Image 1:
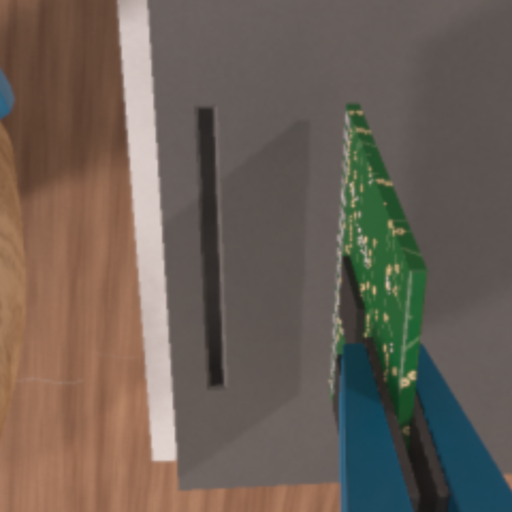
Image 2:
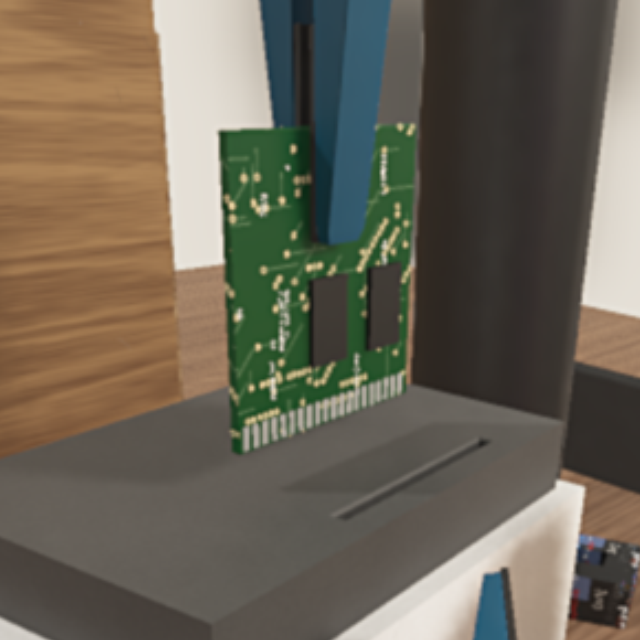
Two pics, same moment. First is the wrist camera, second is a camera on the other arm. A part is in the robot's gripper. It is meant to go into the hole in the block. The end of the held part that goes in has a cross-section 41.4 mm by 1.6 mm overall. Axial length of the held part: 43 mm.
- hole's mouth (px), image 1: x=212, y=257
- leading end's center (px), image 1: x=343, y=256
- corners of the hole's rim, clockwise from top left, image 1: x=198, y=109, x=214, y=108, x=224, y=386, x=210, y=387
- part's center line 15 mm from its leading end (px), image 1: x=359, y=314
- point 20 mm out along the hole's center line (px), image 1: x=218, y=333
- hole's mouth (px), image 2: x=419, y=474
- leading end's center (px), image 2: x=326, y=420
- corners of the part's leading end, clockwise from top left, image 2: x=233, y=452, x=397, y=391, x=404, y=393, x=241, y=455
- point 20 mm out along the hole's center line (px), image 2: x=425, y=349
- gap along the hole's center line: 5.6 mm
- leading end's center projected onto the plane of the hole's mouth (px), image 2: x=326, y=453
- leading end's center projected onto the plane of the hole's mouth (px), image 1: x=337, y=237
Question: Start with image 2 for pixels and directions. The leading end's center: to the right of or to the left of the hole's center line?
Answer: left
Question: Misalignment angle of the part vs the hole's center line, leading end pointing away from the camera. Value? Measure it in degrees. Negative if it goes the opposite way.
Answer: 0
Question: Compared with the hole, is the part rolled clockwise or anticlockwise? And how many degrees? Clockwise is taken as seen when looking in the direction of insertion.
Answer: clockwise, 2°
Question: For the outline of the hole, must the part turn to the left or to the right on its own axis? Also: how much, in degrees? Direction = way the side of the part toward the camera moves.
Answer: right, 2°
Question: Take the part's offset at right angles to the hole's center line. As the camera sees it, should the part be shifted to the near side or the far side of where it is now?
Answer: the near side
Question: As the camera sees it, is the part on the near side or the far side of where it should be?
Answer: the far side
